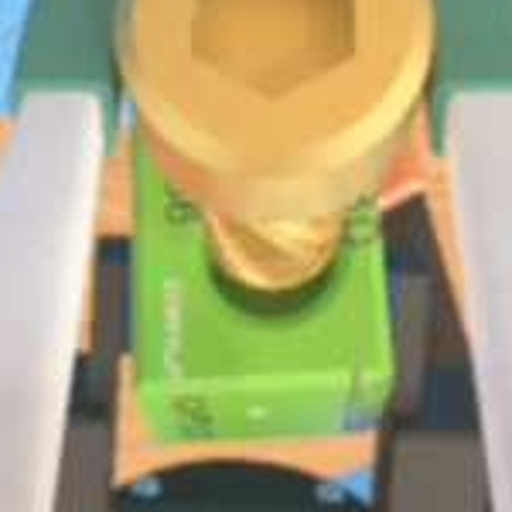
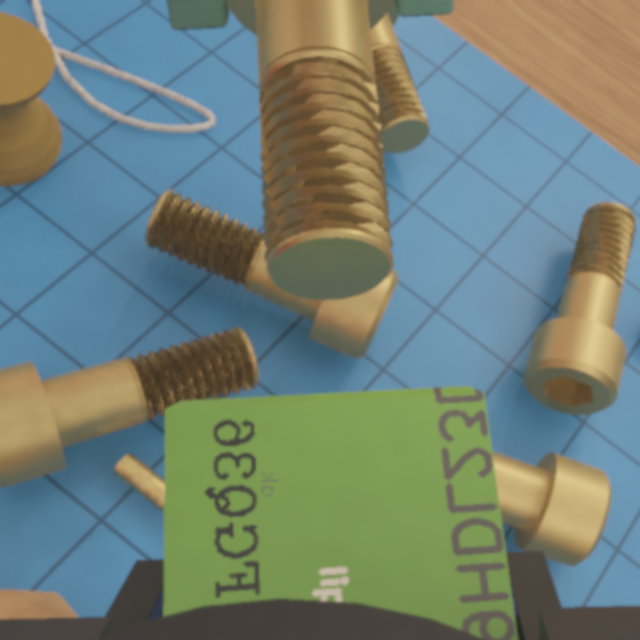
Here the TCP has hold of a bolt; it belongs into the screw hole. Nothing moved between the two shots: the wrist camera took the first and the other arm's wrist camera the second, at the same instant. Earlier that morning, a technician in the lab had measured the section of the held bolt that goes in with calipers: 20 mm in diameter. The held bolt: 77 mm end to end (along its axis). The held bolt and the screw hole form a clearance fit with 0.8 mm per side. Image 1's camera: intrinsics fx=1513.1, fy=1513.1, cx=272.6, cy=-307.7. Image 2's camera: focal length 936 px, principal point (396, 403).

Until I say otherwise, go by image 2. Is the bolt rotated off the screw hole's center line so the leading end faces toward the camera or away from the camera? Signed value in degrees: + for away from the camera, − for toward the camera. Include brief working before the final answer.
Leading end at (330, 270)
50 mm back along its center line: (312, 21)
If it were straight, that would be at (312, 20)
The difference has a component of 1.1 px away from the camera
At about 4.46 px/mm, that's 1.1 / 4.46 = 0.2 mm
Its back end leans asin(0.2 / 50) = 0° that way
Answer: 0
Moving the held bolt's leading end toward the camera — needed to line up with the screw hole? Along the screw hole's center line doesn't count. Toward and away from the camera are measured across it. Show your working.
Image 2: leading end at (330, 270), screw hole at (342, 445)
Image 1: leading end at (271, 216), screw hole at (270, 242)
Let g be the gap along the axis, d the offset away from image 2's camera, and s the offset to the right in image 2
s ≈ 0.1 mm
In image 2 it looks 26.5 mm out along the axis: 0.94 g - 0.35 d = 26.5
In image 1 it looks 3.4 mm out along the axis: 0.22 g + 0.97 d + 0.02 s = 3.4
Solving: g = 27.2 mm, d = -2.7 mm
Answer: no
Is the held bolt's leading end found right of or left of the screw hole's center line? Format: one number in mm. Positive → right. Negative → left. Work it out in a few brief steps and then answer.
Leading end at (330, 270), screw hole at (342, 445)
Gap along the axis ≈ 27.3 mm
Pushed straight in, it lands at (342, 438)
Its miss has a component of 0.5 px right
Scale that way ≈ 7.07 px/mm
Offset = 0.5 / 7.07 = 0.1 mm
Answer: 0.1
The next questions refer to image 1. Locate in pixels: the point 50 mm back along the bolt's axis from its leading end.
(272, 100)
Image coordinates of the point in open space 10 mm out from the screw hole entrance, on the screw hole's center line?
(270, 226)
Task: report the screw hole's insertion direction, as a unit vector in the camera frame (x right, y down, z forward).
[0.00, 0.54, 0.84]
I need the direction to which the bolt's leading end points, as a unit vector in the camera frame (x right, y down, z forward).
[0.00, 0.55, 0.84]
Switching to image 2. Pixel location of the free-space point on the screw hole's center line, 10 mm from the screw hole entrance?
(337, 381)
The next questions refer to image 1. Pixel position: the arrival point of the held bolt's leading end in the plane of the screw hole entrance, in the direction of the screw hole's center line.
(271, 261)
